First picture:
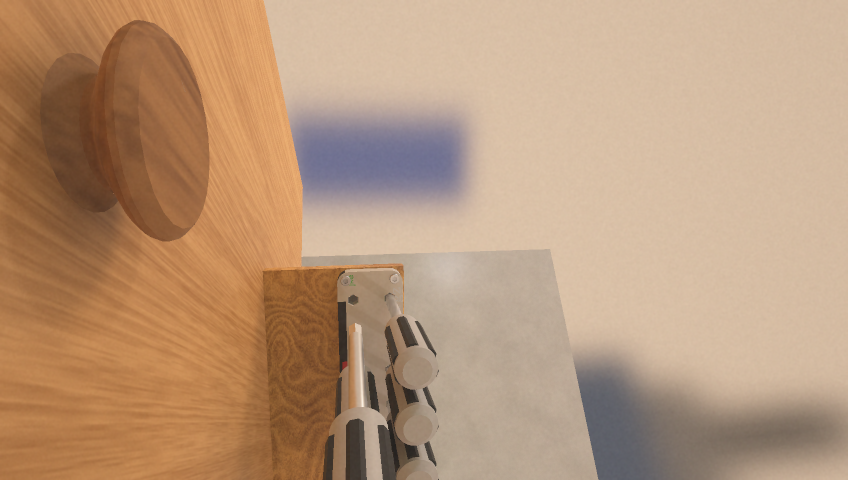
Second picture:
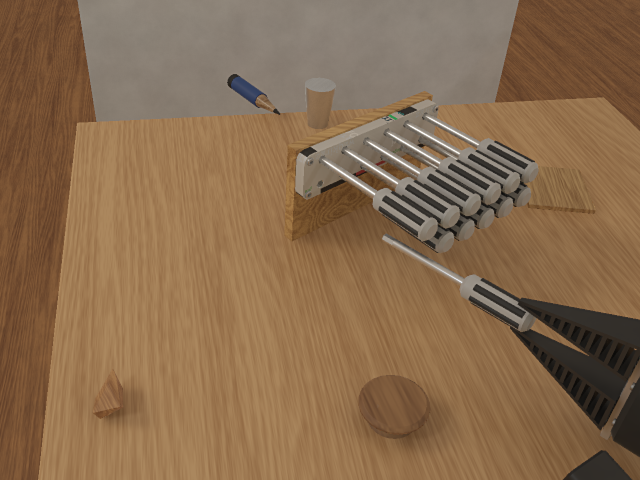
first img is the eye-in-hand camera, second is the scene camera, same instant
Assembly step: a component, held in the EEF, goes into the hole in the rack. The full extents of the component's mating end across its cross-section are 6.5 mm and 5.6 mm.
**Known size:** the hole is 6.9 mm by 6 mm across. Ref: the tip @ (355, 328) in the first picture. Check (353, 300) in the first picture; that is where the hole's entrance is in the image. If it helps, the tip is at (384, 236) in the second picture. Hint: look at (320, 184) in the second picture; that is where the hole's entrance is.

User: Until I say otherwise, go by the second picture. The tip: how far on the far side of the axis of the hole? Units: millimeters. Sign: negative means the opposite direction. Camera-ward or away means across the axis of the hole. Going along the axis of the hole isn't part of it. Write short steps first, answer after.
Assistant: The second picture: tip at (384, 236), hole at (320, 184)
The first picture: tip at (355, 328), hole at (353, 300)
Let g be the gap along the axis, d the offset away from the second picture's camera, and s the offset downward in the second picture
s ≈ 5.3 mm
In the second picture it looks 62.2 mm out along the axis: 0.8 g + 0.6 d = 62.2
In the first picture it looks 0.2 mm across the axis (right is positive): -0.73 d - 0.69 s = 0.2
Solving: g = 81.7 mm, d = -5.3 mm
Answer: -5.3
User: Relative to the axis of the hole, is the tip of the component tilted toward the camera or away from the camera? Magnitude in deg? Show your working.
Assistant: If it were straight, the component would be seen about 60° from end-on
It's seen about 65° from end-on
Its rear end leans 65 - 60 = 5° away from the camera, so its tip points toward the camera
Answer: toward, 5 degrees
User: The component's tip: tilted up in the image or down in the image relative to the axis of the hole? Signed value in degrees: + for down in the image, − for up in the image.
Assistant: 5
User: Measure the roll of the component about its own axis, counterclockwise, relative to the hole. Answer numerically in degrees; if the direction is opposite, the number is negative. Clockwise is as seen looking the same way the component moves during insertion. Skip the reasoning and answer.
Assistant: 0
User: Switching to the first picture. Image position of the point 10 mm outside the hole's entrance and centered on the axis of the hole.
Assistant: (353, 304)
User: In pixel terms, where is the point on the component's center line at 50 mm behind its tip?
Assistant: (357, 387)
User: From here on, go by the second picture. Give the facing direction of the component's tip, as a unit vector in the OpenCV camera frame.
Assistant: [-0.74, -0.46, 0.49]
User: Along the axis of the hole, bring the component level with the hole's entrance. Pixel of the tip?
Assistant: (313, 187)
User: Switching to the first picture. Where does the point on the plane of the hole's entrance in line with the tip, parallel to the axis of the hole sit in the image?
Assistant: (352, 289)
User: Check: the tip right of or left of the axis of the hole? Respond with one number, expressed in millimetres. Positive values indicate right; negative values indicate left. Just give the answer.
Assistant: -0.1
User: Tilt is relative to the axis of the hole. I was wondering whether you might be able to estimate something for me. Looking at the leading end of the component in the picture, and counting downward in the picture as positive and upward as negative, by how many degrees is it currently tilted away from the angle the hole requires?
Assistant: -7°
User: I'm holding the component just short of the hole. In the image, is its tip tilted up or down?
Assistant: Up
